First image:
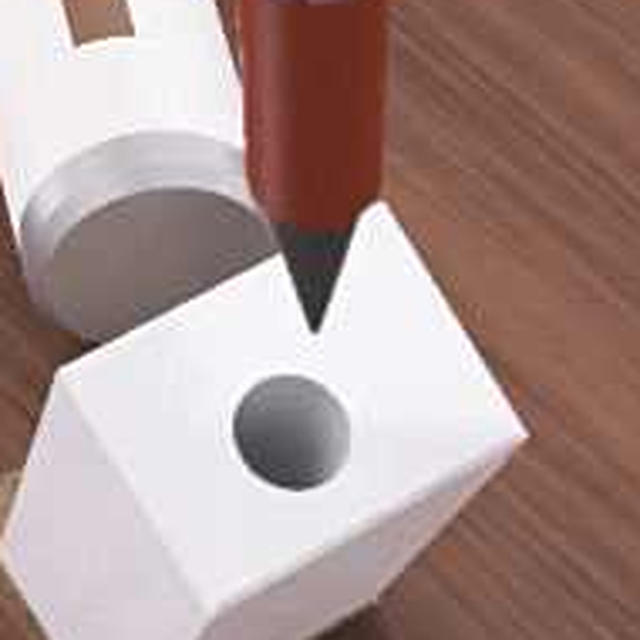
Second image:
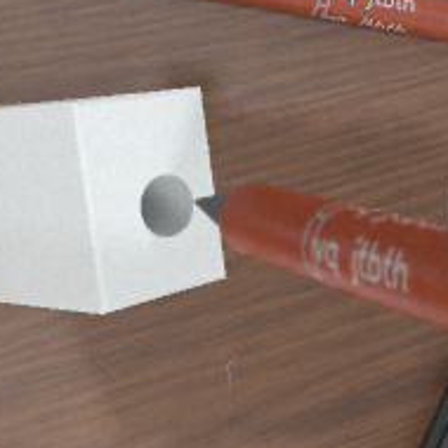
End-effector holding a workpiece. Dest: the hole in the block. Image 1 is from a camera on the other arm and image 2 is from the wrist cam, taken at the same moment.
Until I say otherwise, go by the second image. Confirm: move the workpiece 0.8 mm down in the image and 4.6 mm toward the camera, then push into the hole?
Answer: No. That move goes the wrong way. Swing the workpiece's rear end 6° up in the image and 16° away from the camera, pivoting on its leading end. Shift the workpiece 0.8 mm down in the image and 4.6 mm away from the camera. Then slide it straight in.
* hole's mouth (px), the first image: (292, 432)
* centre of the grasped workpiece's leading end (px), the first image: (314, 330)
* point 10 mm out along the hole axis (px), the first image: (314, 398)
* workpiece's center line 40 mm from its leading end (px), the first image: (313, 33)
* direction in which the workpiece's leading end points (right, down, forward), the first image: [-0.08, 0.35, 0.93]
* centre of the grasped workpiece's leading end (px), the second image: (197, 201)
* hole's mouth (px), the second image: (167, 205)
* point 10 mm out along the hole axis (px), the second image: (202, 206)
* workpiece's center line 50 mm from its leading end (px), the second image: (340, 243)
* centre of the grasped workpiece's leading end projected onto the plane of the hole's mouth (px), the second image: (145, 201)
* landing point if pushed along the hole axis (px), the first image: (282, 384)
